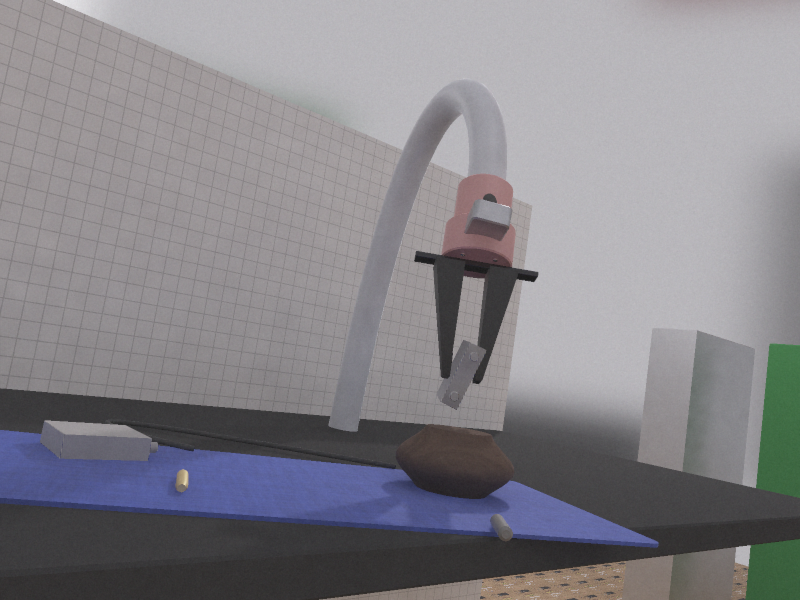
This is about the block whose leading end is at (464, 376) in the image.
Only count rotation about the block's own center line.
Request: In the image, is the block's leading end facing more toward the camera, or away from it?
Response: Toward
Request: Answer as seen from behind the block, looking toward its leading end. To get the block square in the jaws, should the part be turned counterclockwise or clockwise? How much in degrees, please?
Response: Clockwise, 17°
